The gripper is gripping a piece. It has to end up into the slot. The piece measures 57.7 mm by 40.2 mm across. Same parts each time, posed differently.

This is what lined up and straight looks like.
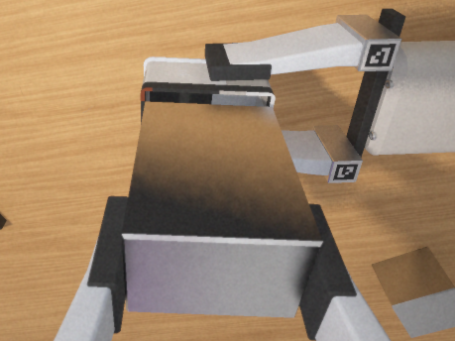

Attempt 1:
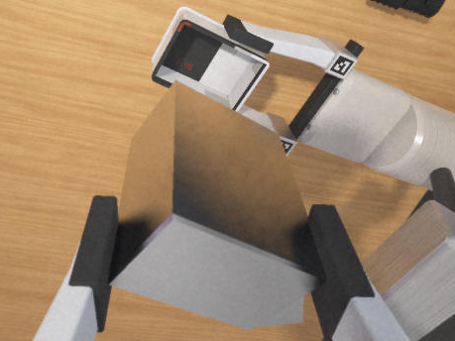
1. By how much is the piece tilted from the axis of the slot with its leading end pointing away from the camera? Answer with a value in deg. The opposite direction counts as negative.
-5

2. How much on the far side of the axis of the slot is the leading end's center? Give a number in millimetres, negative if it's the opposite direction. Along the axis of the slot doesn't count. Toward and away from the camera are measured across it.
0.8

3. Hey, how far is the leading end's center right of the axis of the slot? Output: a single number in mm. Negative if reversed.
-8.7

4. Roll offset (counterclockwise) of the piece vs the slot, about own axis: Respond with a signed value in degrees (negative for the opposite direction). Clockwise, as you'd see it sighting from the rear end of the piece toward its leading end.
-5

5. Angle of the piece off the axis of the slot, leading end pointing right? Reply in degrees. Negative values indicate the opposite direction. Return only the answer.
2
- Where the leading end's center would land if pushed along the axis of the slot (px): (196, 75)

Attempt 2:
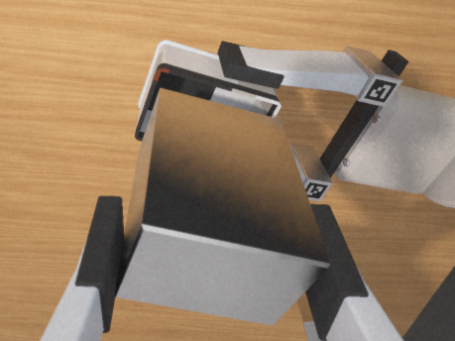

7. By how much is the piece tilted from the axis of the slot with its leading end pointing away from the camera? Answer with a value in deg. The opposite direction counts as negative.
-2

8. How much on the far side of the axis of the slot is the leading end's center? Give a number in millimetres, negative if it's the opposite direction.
-0.2

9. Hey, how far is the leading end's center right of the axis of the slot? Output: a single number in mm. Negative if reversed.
0.2

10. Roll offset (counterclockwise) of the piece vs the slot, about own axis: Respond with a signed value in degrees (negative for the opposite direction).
1

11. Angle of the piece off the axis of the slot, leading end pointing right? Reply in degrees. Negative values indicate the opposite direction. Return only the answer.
1
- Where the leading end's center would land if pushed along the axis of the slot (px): (206, 121)

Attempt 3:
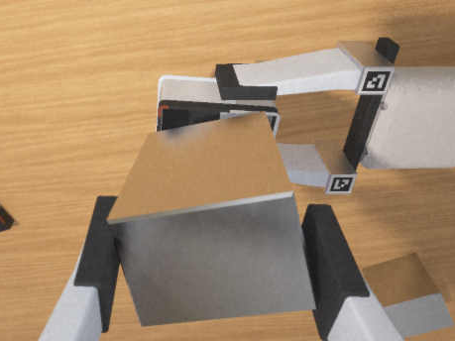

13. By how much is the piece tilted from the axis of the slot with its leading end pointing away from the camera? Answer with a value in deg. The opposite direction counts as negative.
17

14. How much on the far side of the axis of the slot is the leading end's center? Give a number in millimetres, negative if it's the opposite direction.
-4.7

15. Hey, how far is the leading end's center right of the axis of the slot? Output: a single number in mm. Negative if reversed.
-0.9

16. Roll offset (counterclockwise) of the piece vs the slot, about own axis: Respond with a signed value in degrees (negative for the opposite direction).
19

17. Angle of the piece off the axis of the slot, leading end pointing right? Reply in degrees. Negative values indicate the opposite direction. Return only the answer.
4
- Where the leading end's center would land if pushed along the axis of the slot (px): (212, 137)

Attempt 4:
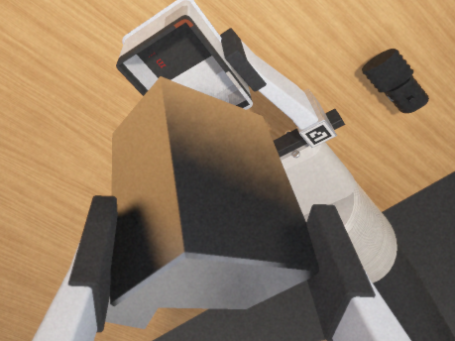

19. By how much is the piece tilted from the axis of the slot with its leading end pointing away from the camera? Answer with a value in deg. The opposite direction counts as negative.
-11

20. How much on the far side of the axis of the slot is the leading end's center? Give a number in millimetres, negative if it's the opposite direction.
3.1

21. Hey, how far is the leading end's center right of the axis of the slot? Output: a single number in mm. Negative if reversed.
1.5

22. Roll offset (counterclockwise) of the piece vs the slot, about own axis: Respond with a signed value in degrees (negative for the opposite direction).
20

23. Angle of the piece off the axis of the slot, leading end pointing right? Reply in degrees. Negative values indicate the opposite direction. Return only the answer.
-9
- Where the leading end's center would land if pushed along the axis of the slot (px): (189, 90)

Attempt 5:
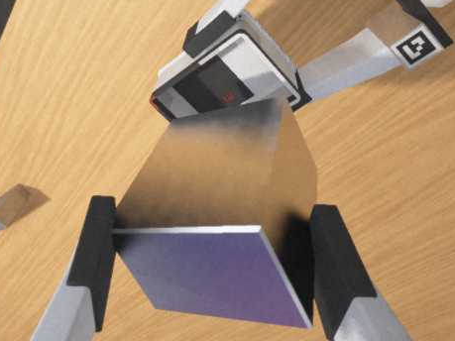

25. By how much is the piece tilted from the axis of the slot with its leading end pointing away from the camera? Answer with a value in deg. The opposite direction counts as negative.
0

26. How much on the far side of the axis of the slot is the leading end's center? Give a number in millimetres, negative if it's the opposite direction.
12.2

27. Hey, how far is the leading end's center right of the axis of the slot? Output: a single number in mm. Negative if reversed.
11.3

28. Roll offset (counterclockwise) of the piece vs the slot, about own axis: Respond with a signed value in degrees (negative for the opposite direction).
-16

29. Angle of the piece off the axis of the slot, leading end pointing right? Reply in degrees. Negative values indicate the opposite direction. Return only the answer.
11
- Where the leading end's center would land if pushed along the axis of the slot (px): (241, 121)

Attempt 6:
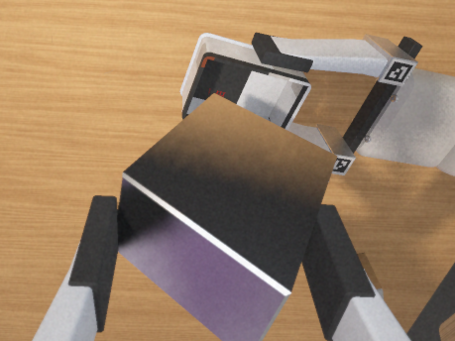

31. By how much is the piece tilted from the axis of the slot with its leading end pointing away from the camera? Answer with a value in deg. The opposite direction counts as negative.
15

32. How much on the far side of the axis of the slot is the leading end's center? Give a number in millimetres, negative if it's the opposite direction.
-0.7

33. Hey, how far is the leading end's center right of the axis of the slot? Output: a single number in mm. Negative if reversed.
0.2

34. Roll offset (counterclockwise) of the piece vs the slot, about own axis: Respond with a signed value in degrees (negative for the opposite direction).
6

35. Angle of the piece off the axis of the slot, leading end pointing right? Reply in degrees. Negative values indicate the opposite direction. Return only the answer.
29
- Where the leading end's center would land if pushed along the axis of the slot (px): (245, 102)

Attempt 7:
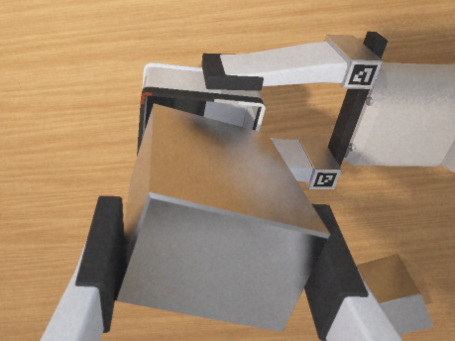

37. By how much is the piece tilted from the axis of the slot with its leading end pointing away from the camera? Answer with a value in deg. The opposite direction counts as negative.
13

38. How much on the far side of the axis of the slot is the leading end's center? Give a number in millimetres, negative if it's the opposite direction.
-0.1

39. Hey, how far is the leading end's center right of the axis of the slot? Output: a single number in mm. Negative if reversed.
-0.3

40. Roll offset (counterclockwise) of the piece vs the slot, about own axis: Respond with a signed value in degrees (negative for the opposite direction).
-11

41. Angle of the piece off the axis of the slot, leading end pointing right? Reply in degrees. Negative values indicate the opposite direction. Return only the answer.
-5
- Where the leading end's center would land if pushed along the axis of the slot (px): (197, 133)
